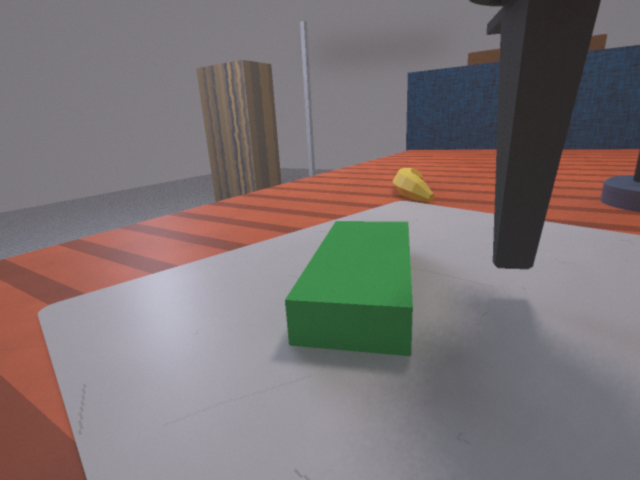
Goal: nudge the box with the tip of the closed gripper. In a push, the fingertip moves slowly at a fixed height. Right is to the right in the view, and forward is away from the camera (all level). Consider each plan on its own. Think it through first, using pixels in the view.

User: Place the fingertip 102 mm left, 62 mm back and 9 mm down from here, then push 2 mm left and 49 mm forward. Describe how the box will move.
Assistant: Center of mass: (362, 269)
Path: (299, 378) to (301, 307)
Looking along the push, its line passes 33 mm left of the center of mass.
Pushing on the left turns it clockwise.
Answer: It slides, and turns clockwise by about 10° (seen from above).

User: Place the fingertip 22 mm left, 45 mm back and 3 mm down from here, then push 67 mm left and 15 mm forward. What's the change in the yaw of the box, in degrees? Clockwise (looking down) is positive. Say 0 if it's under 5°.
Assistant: Center of mass: (362, 269)
Path: (512, 324) to (334, 312)
Looking along the push, its line passes 48 mm left of the center of mass.
Pushing on the left turns it clockwise.
Answer: 29

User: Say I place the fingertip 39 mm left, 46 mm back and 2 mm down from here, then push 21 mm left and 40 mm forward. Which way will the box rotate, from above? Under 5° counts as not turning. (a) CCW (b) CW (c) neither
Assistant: Center of mass: (362, 269)
Path: (468, 325) to (391, 282)
The line of the push goes through the center of mass.
The fingertip meets that side 50° from head-on, so it slides along it, and the force ends up left of the center of mass.
That turns it clockwise.
Answer: b
